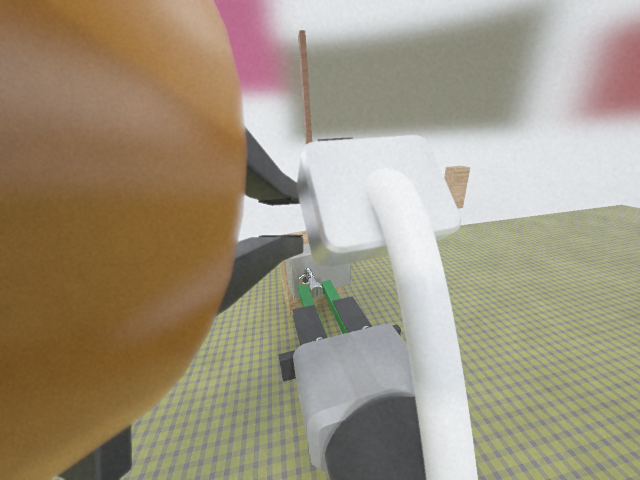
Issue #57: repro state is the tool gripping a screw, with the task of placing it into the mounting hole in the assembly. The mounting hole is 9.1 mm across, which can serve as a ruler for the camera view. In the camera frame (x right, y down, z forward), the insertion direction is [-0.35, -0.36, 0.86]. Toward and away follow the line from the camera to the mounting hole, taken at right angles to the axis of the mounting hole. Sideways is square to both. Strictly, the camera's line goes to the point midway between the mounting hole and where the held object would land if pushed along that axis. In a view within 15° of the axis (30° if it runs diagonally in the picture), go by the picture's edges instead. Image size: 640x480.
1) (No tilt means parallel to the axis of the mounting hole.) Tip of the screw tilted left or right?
Right
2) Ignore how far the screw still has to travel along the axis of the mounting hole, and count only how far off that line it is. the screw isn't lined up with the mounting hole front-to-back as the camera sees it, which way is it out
forward, toward the camera
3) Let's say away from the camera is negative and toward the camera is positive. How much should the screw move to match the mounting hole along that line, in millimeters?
-11.9 mm
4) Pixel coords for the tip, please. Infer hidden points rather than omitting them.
(307, 270)
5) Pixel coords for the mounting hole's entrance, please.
(306, 280)
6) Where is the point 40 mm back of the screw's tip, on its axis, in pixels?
(315, 289)
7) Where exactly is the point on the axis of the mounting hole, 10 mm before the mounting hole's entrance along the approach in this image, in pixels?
(308, 284)
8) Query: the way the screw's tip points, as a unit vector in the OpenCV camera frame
[-0.26, -0.37, 0.89]
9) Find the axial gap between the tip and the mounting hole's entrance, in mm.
1.6 mm
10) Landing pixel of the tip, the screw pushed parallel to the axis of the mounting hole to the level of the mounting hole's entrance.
(307, 270)
